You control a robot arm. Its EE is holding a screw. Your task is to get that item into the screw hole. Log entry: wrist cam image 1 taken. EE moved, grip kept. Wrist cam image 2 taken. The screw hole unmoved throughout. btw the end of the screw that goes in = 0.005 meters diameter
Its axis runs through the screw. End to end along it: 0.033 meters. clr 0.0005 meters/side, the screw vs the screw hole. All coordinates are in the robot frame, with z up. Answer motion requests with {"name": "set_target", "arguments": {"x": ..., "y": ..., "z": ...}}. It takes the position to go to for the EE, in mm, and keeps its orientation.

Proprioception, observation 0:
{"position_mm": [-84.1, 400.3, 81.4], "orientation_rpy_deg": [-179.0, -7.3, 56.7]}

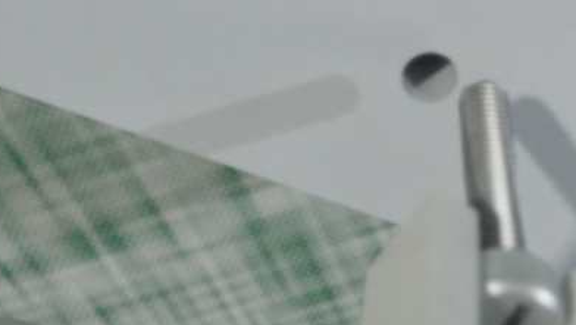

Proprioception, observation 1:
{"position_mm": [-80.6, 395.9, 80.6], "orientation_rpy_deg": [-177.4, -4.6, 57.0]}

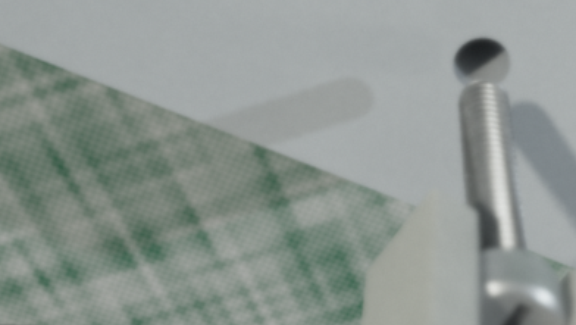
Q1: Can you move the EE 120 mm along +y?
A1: {"name": "set_target", "arguments": {"x": -80.6, "y": 515.9, "z": 80.6}}

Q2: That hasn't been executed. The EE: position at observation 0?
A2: [-84.1, 400.3, 81.4]

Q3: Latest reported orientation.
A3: [-177.4, -4.6, 57.0]
